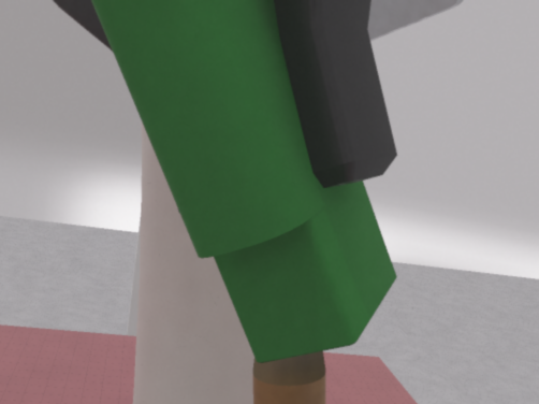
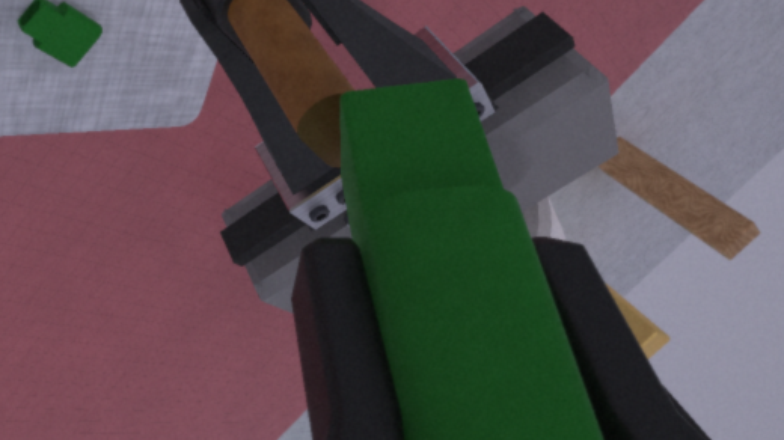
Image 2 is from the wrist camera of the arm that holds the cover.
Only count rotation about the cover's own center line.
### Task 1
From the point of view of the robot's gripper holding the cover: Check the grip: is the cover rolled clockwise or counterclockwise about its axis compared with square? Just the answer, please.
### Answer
Counterclockwise
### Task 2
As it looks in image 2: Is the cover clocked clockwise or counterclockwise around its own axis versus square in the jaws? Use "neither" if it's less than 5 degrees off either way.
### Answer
Counterclockwise
